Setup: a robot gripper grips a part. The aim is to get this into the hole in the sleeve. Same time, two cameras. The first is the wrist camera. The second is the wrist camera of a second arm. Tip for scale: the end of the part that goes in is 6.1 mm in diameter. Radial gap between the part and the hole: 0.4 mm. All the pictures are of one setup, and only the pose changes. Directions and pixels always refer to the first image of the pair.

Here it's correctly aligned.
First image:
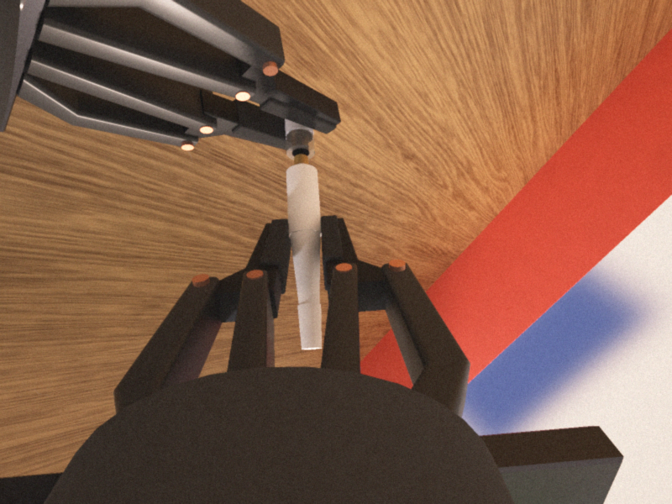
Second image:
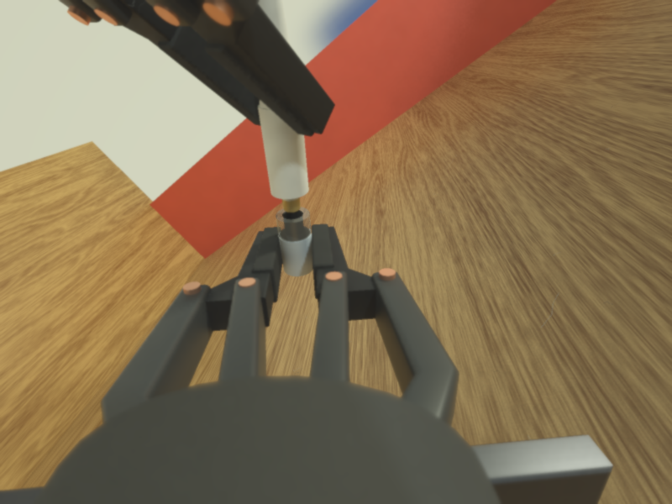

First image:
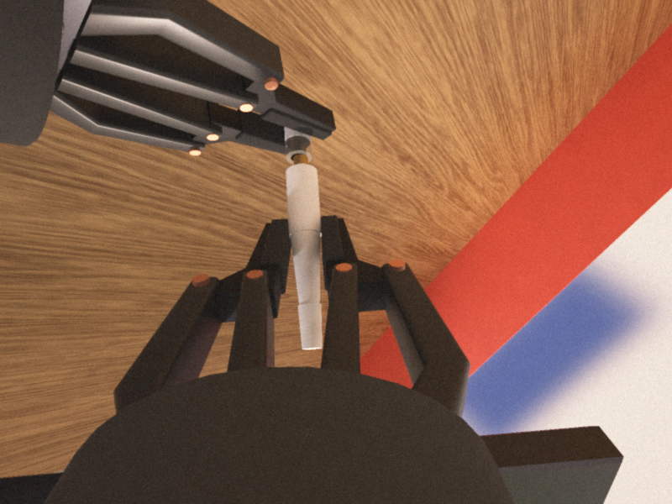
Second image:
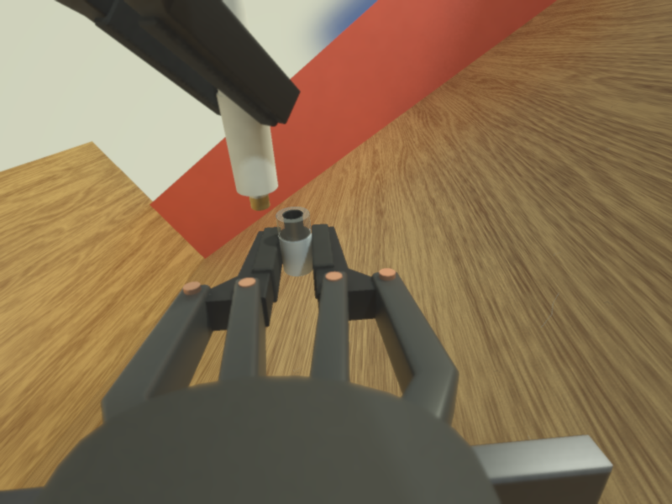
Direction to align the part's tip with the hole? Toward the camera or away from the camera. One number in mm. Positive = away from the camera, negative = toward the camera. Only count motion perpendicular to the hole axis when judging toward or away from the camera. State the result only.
12.2
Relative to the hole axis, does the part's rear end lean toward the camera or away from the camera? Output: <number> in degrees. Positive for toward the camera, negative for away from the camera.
-0.1
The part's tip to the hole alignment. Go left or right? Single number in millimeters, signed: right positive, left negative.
-0.8
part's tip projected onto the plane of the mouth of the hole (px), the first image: x=299, y=142

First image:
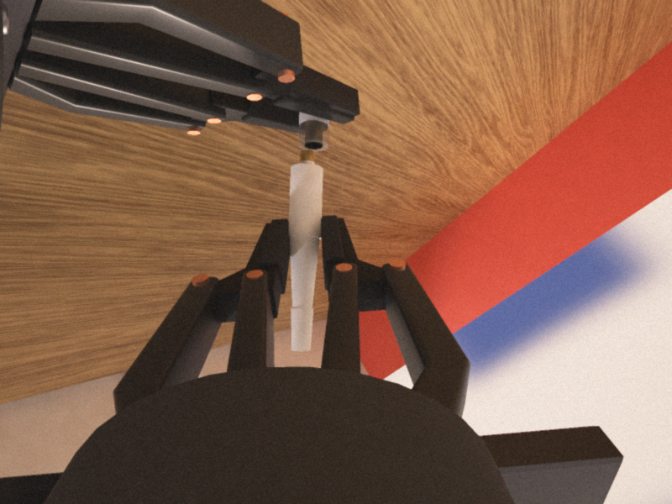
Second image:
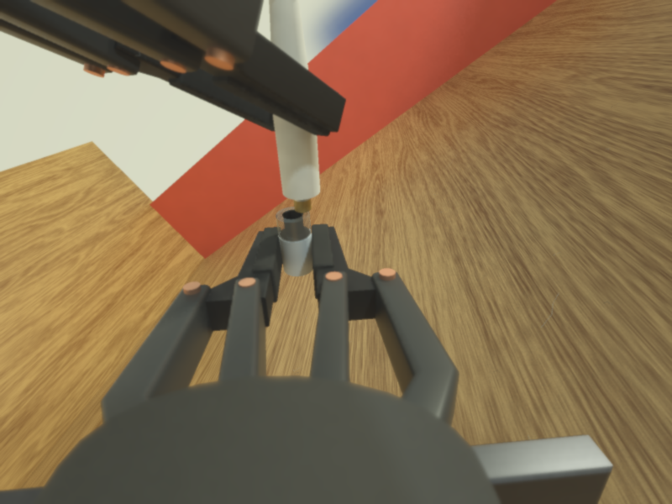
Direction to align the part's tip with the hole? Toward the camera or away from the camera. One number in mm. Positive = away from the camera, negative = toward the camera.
-3.0
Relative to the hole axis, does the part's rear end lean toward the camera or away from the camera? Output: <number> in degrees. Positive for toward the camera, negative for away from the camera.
0.0
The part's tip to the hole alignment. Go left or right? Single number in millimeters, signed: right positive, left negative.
2.4
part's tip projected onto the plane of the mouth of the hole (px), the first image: x=307, y=148

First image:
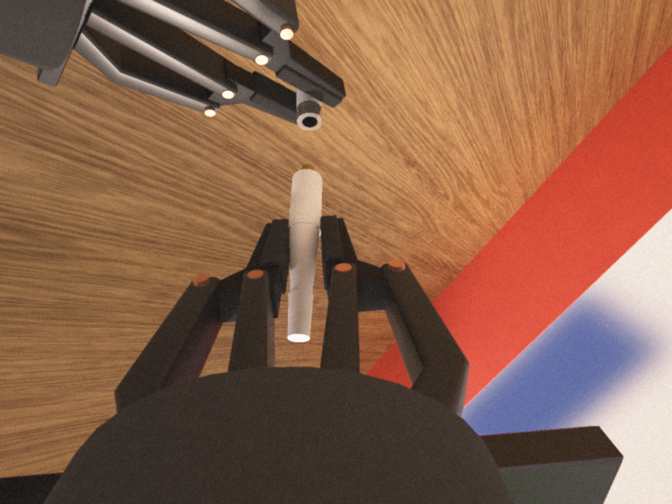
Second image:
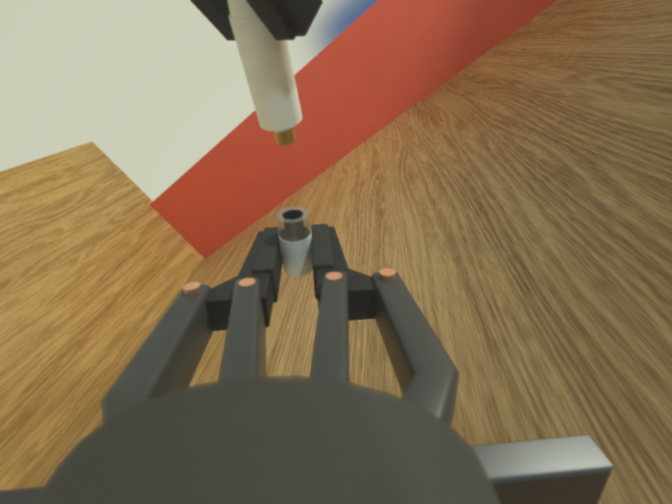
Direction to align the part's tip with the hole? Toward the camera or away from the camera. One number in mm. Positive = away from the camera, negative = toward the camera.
0.6
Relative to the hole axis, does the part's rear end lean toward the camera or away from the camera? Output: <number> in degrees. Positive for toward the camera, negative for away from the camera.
11.6
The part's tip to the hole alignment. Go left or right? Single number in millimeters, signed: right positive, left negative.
1.7
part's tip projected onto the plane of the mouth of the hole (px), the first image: x=306, y=121

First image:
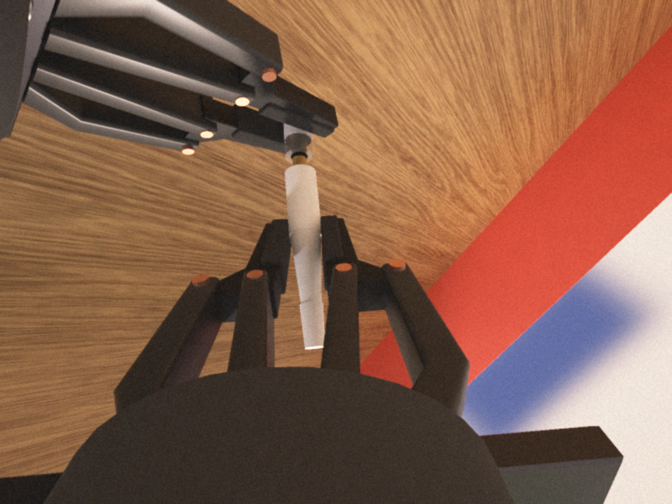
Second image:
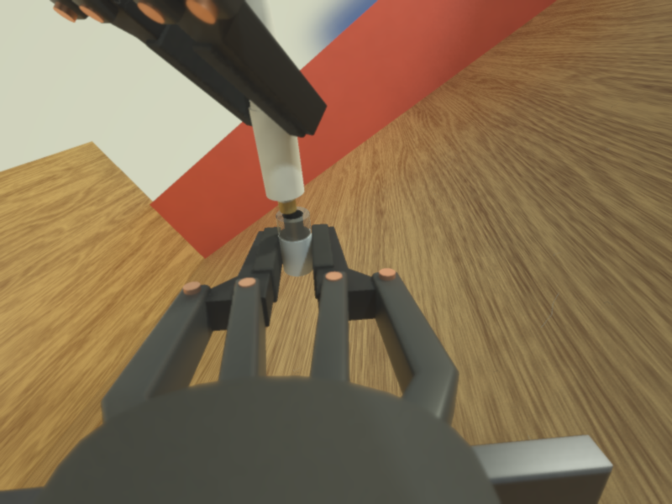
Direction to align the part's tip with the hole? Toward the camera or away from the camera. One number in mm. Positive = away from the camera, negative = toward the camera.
1.8
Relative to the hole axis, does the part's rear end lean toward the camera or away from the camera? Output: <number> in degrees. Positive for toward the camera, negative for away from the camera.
1.7
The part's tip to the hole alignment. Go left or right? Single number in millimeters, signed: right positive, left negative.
0.1
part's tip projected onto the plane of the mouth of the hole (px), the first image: x=298, y=154
